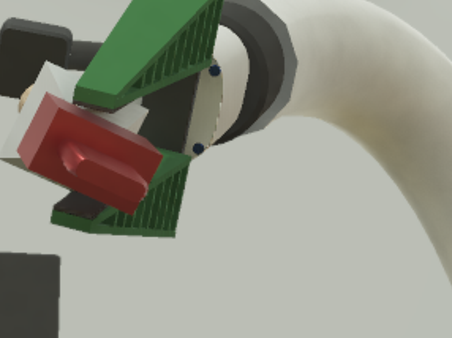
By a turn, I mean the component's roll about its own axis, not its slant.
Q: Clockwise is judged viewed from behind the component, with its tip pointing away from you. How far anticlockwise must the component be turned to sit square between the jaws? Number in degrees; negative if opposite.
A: -17

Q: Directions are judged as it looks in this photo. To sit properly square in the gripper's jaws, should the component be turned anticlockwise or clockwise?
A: anticlockwise

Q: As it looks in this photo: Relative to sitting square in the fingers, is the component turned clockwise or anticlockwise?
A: clockwise

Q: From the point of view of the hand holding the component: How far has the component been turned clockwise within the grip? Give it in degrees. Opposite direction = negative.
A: -17
